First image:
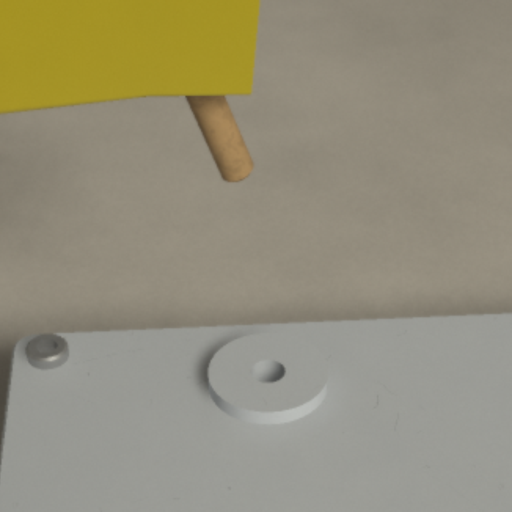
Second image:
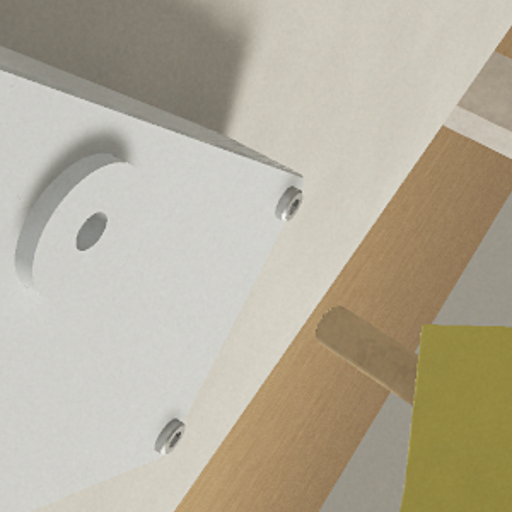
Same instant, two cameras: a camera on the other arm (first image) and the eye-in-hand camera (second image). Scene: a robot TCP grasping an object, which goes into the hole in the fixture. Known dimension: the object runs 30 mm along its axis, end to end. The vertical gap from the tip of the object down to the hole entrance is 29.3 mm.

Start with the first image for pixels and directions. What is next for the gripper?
Swing the object's back end 20° right, pivoting on its tip. Shift the object 3.7 mm right and 4.0 mm closer to the camera. Then slide it straight in.
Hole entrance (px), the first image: x=268, y=371
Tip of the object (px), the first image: x=239, y=174
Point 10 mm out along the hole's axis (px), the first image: x=268, y=314
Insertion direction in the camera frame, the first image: [0.07, 0.67, 0.74]
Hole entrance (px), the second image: x=91, y=231
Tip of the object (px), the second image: x=327, y=322
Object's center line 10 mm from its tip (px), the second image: x=401, y=370
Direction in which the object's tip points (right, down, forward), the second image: [-0.78, -0.40, 0.48]
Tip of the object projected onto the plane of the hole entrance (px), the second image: x=91, y=194
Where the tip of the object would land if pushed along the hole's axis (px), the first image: x=241, y=353
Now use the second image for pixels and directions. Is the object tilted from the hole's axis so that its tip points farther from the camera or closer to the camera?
Farther
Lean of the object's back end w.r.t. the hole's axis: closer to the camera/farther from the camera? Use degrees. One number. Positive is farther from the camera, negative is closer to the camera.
-19
